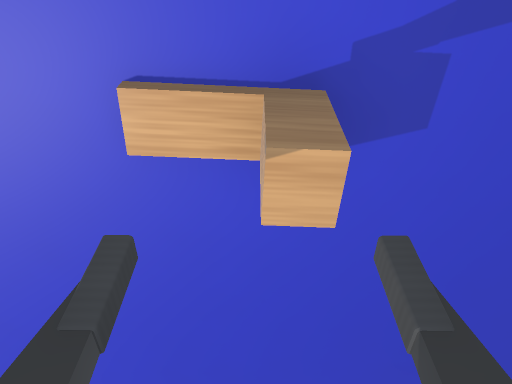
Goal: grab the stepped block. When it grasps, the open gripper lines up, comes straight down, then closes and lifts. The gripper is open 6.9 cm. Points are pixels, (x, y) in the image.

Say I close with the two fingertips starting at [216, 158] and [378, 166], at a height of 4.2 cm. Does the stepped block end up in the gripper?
Yes
